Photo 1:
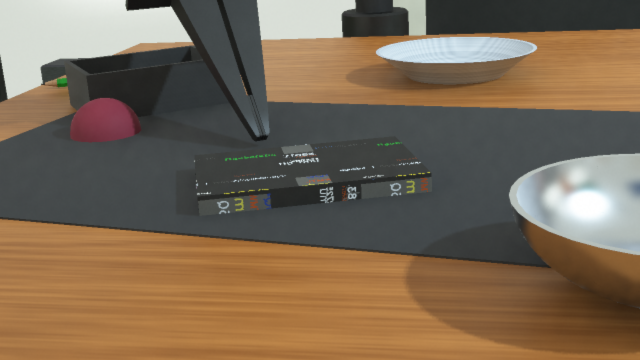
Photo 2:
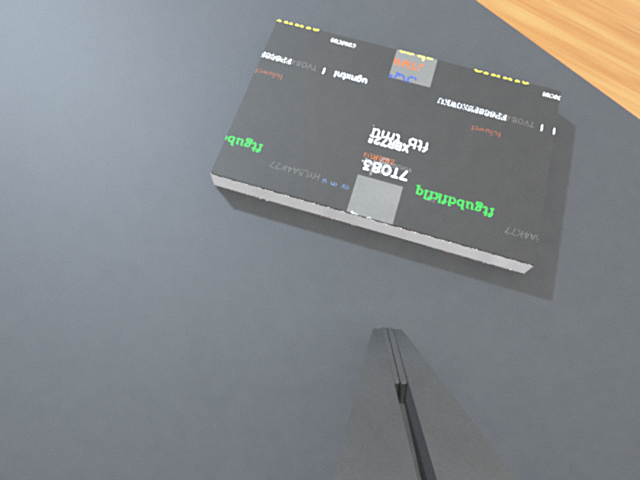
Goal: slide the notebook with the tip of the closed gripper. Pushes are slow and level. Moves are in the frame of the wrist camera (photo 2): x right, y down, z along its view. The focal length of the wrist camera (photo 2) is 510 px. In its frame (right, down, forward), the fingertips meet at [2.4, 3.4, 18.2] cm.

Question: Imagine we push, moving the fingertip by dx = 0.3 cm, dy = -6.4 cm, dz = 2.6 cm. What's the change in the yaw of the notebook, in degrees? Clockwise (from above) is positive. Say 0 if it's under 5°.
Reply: 0

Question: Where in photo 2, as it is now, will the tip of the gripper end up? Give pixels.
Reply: [385, 166]

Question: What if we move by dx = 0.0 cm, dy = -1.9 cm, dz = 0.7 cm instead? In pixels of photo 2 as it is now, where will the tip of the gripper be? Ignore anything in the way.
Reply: [383, 282]
